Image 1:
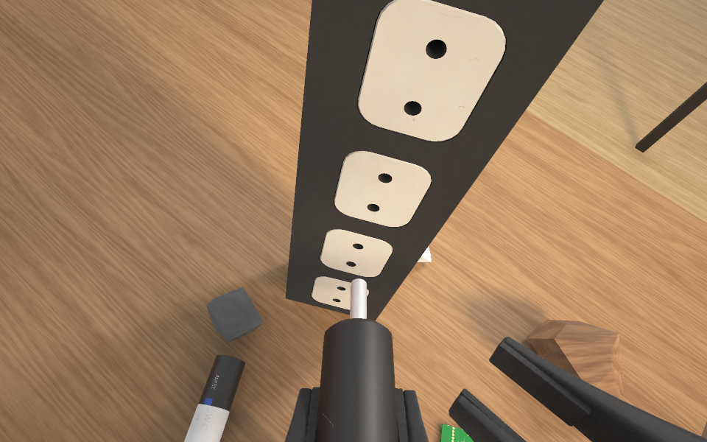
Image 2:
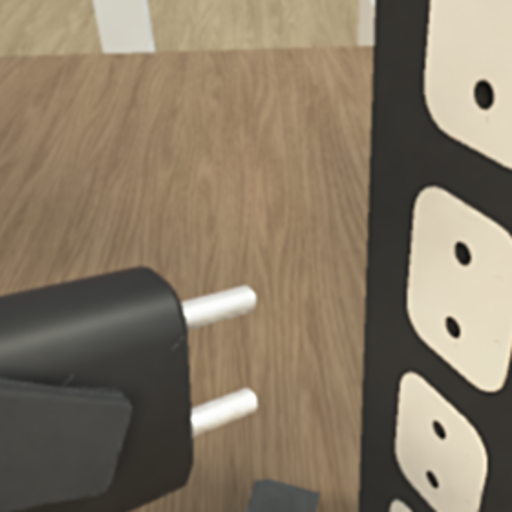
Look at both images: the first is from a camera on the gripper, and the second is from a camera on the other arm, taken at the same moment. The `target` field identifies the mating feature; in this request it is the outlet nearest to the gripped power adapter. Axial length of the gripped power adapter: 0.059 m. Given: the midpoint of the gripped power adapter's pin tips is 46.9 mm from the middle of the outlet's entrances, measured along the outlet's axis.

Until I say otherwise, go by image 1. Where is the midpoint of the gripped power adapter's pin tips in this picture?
(358, 301)

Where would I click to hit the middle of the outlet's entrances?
(378, 193)

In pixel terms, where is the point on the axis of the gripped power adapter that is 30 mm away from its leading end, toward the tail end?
(357, 406)

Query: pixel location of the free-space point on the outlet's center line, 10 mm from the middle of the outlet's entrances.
(374, 214)

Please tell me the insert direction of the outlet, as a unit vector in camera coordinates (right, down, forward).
[0.19, -0.81, 0.55]

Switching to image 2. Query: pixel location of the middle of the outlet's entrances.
(457, 292)

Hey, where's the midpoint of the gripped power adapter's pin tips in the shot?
(250, 350)

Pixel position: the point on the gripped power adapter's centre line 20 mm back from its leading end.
(142, 386)

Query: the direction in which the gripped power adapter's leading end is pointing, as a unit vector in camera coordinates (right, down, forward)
[0.73, -0.22, 0.65]

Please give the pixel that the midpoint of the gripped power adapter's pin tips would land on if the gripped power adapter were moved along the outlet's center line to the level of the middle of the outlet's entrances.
(460, 263)

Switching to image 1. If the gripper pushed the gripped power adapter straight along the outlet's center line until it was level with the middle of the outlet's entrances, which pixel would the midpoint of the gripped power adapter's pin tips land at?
(382, 182)

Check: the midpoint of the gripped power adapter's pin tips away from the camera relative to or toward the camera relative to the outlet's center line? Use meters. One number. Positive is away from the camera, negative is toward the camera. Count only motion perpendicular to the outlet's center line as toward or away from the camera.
-0.0069

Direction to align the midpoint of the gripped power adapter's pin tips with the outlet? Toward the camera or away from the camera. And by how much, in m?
Away, 0.0069 m

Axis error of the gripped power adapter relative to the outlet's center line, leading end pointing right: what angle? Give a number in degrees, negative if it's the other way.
-9.1

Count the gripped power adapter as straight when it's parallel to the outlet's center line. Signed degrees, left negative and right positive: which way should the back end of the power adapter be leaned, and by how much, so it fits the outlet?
-9.1°

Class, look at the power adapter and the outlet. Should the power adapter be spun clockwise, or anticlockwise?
clockwise

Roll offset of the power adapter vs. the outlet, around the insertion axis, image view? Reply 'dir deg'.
ccw 11.8

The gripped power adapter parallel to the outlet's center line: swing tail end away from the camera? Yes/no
Yes
